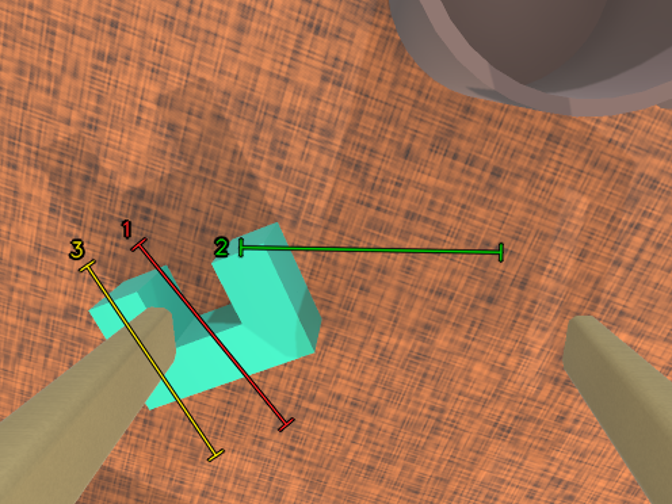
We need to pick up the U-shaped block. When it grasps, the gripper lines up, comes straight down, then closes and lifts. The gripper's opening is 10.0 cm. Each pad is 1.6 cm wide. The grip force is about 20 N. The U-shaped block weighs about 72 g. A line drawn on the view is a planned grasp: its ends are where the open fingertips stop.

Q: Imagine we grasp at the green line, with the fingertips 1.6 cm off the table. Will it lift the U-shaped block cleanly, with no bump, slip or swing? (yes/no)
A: no
